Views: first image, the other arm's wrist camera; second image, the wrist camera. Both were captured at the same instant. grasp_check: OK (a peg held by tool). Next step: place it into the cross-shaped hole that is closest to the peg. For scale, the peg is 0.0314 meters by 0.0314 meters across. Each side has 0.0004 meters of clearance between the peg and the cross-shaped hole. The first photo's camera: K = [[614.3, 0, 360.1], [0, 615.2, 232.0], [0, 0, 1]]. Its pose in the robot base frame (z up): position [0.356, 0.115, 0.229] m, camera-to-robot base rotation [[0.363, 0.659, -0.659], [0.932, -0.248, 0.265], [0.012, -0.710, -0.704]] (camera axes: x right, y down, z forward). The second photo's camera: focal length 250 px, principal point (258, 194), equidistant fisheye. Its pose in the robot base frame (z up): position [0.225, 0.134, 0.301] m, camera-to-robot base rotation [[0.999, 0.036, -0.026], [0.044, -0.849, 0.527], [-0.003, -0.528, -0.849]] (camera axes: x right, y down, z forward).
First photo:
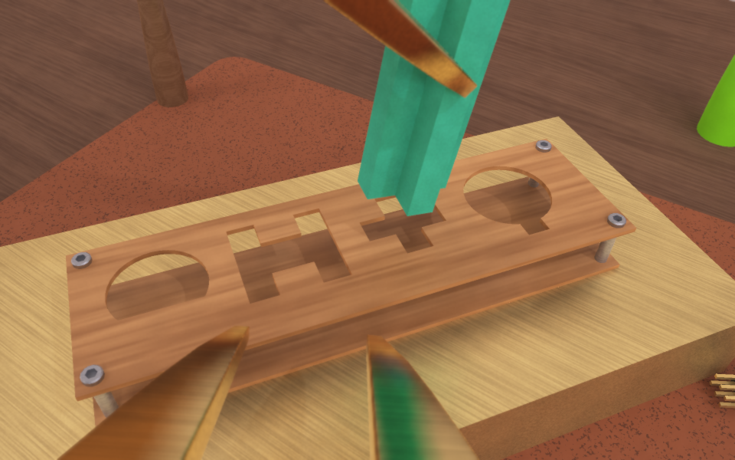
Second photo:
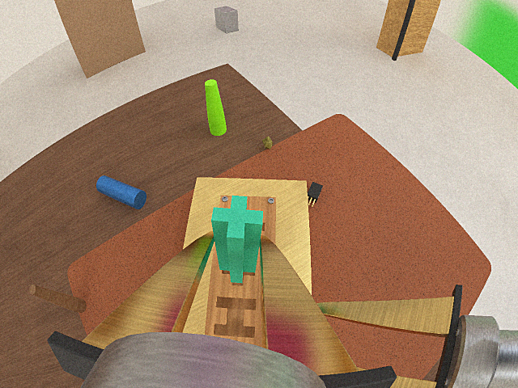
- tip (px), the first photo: (401, 184)
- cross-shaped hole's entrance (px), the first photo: (402, 221)
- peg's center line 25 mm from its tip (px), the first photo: (417, 128)
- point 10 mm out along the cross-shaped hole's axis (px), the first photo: (404, 202)
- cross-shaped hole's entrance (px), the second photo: (238, 269)
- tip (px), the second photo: (237, 266)
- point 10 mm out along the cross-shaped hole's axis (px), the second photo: (237, 266)
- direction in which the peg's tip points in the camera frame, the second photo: [-0.07, 0.63, 0.77]
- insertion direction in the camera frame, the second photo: [0.00, 0.53, 0.85]
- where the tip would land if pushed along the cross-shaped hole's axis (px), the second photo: (239, 271)
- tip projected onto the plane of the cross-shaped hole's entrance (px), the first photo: (398, 225)

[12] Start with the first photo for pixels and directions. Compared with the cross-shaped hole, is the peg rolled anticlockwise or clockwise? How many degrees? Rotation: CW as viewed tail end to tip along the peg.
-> 0°

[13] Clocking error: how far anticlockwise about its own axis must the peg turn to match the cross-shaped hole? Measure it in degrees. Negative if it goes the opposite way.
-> 0

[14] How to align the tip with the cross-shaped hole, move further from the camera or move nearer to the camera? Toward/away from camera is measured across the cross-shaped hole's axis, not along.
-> further

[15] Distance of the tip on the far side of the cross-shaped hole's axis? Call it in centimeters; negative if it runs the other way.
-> -0.21

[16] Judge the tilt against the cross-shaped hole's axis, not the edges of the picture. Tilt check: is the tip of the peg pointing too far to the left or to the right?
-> left

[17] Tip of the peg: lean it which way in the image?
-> Right

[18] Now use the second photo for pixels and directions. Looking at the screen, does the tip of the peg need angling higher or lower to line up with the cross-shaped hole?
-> Higher
